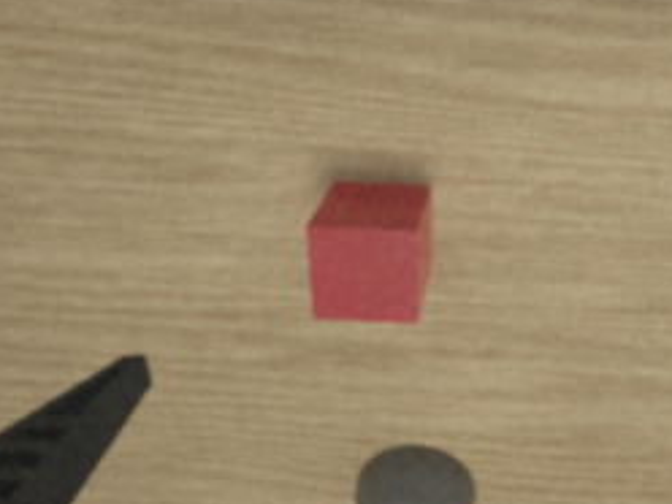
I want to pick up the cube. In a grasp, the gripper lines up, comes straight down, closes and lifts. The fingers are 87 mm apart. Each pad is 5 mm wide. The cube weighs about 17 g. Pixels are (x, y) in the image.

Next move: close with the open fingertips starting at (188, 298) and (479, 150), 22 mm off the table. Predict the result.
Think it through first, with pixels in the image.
Way in: clear.
The fingers overlap it by 5 mm from their tips.
They only catch its edge, so the first finger pushes it aside.
Answer: A finger catches its edge, and pushes it aside.
